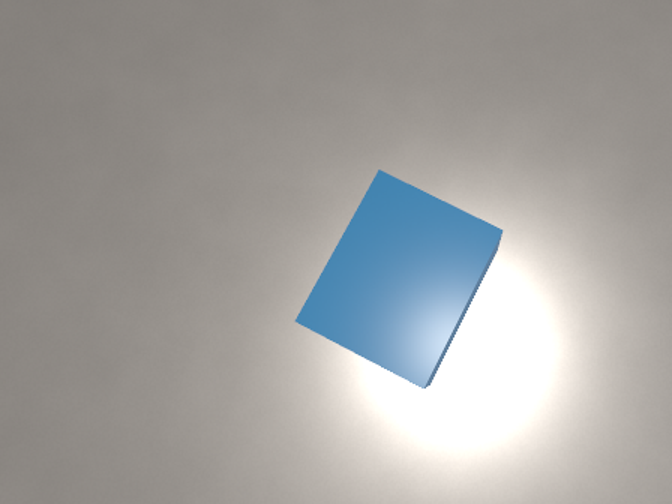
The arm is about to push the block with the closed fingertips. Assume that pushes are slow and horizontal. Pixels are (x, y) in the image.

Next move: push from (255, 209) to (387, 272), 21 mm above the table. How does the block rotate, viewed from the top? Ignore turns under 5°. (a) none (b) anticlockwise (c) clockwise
a
